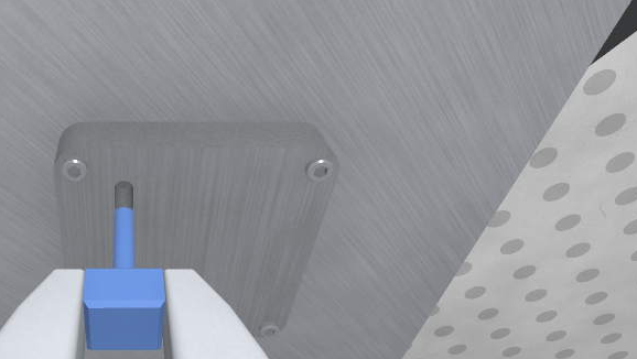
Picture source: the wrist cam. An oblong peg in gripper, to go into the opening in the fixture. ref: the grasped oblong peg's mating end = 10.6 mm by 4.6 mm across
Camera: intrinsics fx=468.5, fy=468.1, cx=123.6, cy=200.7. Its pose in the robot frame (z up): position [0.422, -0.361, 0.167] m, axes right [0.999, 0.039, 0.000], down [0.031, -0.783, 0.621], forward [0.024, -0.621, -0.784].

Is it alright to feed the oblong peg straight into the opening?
Yes. It's lined up and straight, so push it straight in.

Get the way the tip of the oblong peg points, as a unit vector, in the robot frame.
[0.00, 0.00, -1.00]

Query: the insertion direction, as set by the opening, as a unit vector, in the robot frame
[0.00, 0.00, -1.00]

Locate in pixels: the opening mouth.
(123, 198)

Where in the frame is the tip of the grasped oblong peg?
(123, 224)

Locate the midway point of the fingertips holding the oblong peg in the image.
(124, 286)

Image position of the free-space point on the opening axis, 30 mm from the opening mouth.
(123, 287)

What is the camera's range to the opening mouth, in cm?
12.0 cm

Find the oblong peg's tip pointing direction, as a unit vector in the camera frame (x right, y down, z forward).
[0.00, -0.62, 0.78]

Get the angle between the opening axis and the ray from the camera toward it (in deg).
38°

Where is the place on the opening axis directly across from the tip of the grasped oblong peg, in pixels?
(123, 224)

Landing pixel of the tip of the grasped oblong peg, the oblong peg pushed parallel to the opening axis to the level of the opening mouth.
(123, 197)
